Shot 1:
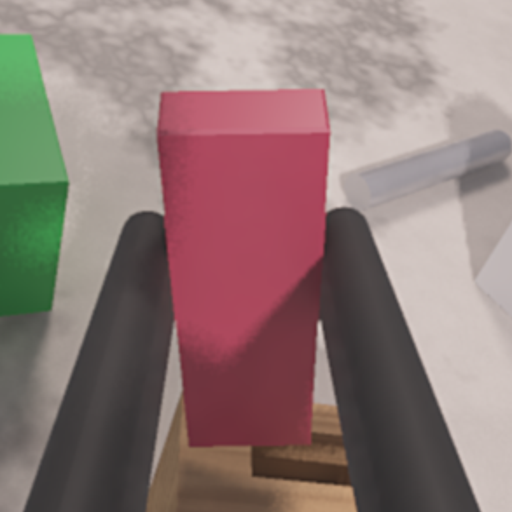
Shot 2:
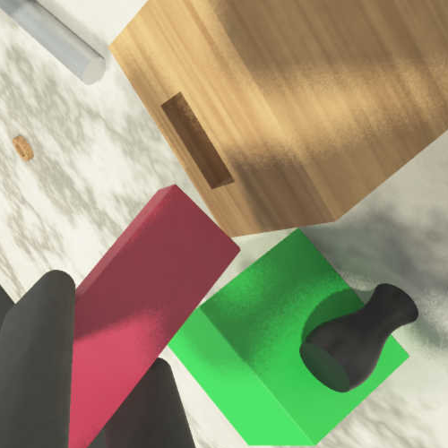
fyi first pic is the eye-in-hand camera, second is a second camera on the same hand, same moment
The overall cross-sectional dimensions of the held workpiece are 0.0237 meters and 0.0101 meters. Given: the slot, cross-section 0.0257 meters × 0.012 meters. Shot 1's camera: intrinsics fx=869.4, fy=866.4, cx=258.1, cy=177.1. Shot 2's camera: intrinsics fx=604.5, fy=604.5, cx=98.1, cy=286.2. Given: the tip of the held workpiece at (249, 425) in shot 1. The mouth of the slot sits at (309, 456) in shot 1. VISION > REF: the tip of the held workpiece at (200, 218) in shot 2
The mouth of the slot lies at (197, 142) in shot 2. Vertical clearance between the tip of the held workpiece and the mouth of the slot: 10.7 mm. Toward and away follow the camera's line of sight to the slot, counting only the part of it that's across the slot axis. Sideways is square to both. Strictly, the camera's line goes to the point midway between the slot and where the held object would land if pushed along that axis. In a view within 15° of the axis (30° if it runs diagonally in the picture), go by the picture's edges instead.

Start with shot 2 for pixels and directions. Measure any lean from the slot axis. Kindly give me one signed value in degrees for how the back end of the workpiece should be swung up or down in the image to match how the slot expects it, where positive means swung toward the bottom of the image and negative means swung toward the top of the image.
-14°
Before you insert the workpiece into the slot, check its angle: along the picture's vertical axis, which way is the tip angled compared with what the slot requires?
Up
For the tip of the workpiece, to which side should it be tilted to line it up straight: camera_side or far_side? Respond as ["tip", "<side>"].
["tip", "far_side"]
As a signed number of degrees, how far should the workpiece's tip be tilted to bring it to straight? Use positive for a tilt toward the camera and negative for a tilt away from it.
-4°
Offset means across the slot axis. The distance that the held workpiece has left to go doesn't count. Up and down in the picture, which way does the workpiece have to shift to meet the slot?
Up
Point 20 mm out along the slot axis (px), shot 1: (338, 405)
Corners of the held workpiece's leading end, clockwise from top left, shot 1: (193, 407), (304, 404), (307, 443), (191, 446)
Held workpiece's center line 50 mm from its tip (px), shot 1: (245, 250)
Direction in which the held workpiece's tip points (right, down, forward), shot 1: [0.00, 0.75, 0.66]
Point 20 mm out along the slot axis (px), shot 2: (136, 185)
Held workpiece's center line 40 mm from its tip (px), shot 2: (100, 341)
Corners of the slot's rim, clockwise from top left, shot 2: (160, 105), (180, 91), (235, 181), (211, 189)
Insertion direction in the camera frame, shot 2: [0.77, -0.58, 0.25]
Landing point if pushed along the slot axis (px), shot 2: (230, 195)
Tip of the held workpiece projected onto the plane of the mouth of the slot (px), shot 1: (237, 452)
